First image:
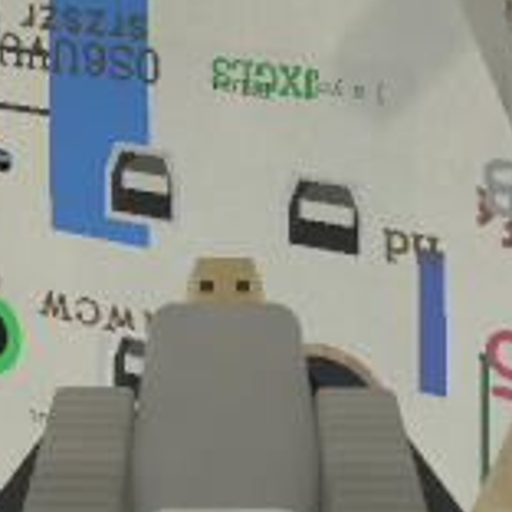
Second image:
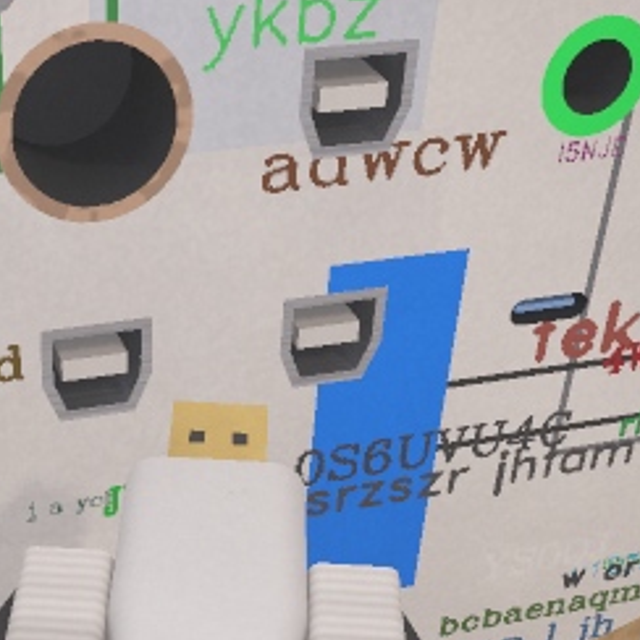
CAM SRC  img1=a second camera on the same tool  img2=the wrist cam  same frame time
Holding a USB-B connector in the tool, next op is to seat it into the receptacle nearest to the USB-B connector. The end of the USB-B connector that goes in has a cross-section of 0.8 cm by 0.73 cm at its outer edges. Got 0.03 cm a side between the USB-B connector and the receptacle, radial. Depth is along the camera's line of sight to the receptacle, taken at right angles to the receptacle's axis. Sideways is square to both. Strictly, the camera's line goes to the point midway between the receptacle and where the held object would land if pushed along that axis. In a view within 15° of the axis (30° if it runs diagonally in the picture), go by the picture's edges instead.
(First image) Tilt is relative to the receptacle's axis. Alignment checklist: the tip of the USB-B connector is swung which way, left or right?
left
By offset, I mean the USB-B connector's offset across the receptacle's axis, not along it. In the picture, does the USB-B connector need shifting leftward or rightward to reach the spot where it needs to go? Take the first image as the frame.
It needs shifting rightward.
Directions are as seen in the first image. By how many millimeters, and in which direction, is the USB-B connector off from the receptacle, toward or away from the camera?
4.6 mm away from the camera
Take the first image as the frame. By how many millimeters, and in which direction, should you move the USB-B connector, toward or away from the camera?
4.6 mm toward the camera
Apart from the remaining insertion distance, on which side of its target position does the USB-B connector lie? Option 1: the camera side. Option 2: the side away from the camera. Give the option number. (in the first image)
2
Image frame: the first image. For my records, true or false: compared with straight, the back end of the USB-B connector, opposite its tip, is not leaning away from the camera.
True
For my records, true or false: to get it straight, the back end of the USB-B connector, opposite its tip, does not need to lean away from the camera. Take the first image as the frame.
False
